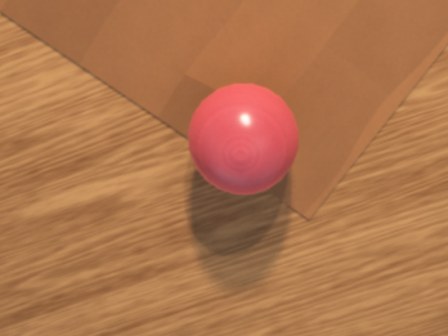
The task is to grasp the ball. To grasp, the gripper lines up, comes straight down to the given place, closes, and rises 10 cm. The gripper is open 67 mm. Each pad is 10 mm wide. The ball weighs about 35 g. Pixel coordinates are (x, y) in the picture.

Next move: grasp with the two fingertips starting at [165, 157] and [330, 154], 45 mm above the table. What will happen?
It slips out of the fingers as they lift.
